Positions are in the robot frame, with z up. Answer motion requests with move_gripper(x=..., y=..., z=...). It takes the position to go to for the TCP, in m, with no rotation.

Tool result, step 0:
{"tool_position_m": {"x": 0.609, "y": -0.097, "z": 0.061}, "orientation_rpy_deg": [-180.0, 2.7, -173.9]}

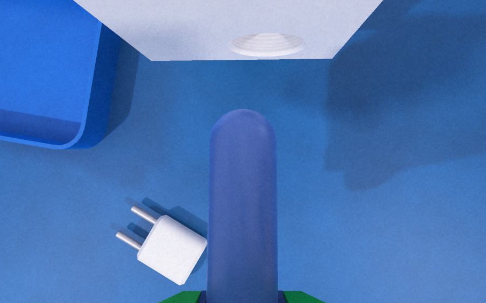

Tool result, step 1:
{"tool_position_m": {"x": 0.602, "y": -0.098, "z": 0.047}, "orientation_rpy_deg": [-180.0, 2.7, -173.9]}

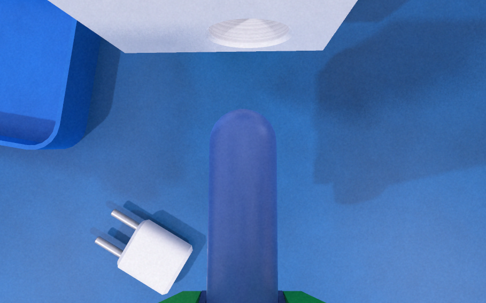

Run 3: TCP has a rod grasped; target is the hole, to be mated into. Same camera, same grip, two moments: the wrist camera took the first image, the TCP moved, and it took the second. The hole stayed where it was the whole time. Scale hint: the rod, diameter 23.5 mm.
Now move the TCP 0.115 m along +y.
move_gripper(x=0.602, y=0.017, z=0.047)
